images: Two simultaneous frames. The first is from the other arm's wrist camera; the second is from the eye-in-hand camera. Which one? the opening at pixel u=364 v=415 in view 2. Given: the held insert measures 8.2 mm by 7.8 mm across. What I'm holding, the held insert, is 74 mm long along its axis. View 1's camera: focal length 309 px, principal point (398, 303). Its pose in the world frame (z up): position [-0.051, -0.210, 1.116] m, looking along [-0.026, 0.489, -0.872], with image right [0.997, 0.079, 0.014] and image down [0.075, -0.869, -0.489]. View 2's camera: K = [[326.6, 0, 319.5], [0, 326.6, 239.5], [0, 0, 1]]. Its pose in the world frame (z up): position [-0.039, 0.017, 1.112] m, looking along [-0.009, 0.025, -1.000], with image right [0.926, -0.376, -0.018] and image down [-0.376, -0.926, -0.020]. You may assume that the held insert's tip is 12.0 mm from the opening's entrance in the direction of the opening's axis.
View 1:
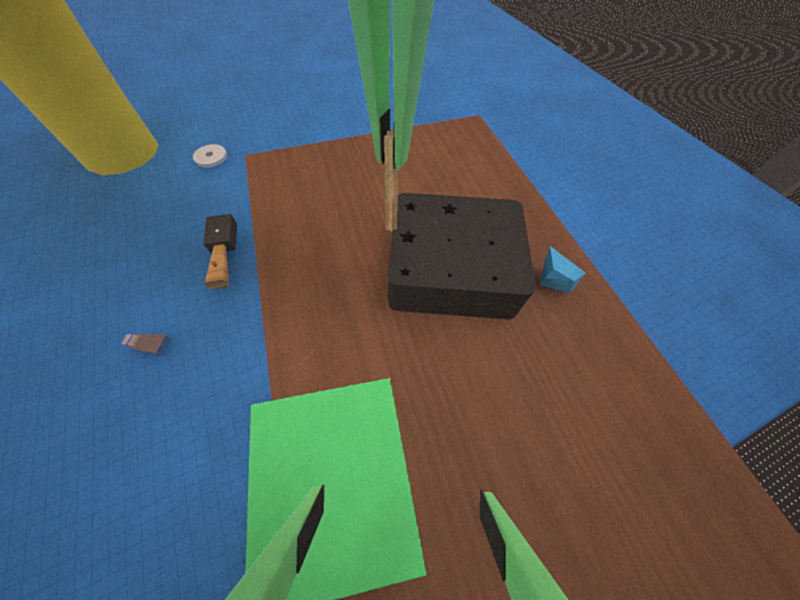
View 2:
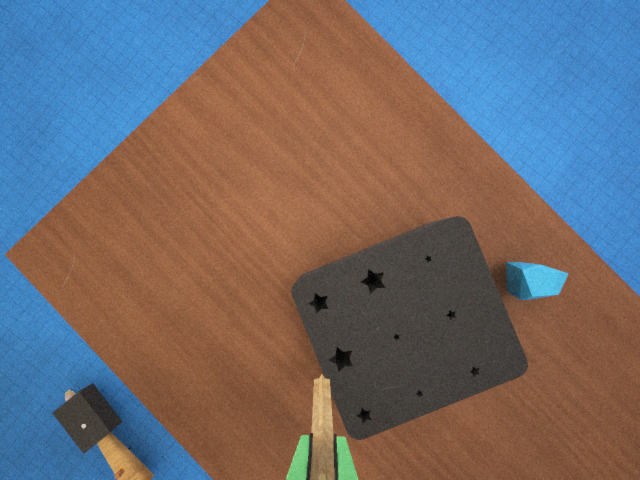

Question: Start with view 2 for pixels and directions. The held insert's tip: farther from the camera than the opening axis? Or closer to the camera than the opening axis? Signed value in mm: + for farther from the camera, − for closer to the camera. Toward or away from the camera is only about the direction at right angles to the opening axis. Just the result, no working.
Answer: -26.2
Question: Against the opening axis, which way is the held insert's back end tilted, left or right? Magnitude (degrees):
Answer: 1° right
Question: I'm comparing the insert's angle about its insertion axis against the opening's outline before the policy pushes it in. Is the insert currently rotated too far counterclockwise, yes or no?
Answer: No.
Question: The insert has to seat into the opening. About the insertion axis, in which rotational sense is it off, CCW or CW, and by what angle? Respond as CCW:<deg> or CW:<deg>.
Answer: CW:23
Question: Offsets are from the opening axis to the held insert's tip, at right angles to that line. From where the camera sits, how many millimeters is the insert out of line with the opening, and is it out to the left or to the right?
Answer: 20.8 mm, to the left
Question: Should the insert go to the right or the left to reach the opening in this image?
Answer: The right
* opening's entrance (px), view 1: (405, 272)
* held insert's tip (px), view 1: (391, 228)
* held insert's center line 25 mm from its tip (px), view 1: (391, 202)
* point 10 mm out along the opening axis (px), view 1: (405, 263)
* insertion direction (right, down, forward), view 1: [-0.01, 0.49, 0.87]
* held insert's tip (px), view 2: (321, 381)
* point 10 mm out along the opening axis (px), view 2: (367, 425)
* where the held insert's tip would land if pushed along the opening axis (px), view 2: (322, 372)
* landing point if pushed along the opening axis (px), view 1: (391, 238)
